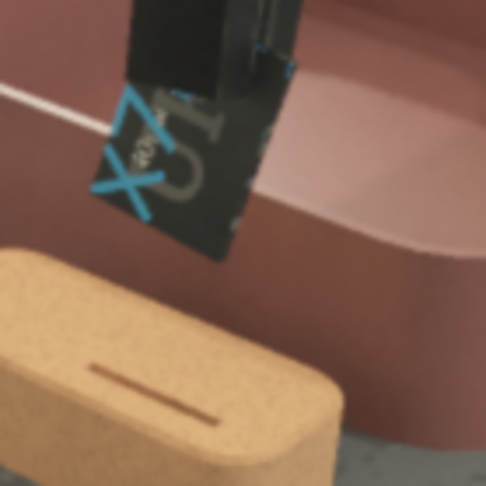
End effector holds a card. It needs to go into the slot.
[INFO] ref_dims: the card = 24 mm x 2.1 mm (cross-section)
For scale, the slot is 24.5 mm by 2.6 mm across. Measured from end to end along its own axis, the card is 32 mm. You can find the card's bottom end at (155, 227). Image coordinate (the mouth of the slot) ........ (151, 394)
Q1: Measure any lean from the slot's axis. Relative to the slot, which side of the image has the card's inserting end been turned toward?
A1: Left
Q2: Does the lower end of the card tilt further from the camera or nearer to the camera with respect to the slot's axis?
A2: Nearer
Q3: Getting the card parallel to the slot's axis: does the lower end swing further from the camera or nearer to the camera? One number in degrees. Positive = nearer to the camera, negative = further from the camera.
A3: -8
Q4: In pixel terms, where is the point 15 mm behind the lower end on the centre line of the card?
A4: (188, 136)
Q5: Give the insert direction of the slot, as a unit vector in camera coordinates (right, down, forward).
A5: [0.02, 0.88, 0.47]
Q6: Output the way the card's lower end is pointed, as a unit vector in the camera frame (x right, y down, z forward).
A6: [-0.24, 0.89, 0.38]
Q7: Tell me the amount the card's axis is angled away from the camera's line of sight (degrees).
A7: 71
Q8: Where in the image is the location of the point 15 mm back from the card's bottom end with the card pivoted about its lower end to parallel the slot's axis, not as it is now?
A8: (163, 137)
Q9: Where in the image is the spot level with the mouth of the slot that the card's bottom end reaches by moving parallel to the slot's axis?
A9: (141, 395)
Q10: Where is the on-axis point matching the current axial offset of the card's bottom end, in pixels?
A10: (166, 227)
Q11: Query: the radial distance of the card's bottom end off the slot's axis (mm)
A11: 1.7
